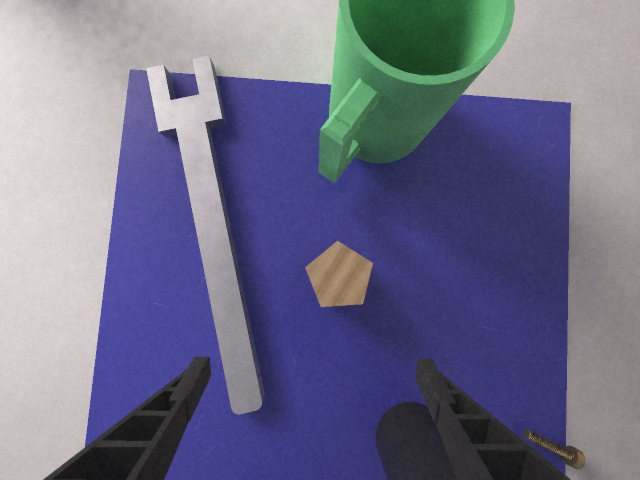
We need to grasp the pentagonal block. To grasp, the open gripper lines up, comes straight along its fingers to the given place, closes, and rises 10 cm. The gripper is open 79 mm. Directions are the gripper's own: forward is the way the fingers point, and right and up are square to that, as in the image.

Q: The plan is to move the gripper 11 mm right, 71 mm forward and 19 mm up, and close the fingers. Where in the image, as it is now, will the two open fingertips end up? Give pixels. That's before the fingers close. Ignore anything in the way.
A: (267, 258) and (403, 260)

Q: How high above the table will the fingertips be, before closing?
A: 26 mm

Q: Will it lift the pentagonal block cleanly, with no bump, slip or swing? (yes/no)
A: yes

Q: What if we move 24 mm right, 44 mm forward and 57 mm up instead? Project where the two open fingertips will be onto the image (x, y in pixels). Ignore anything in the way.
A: (282, 200) and (451, 203)

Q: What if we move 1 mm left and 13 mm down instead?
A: (211, 393) and (410, 395)
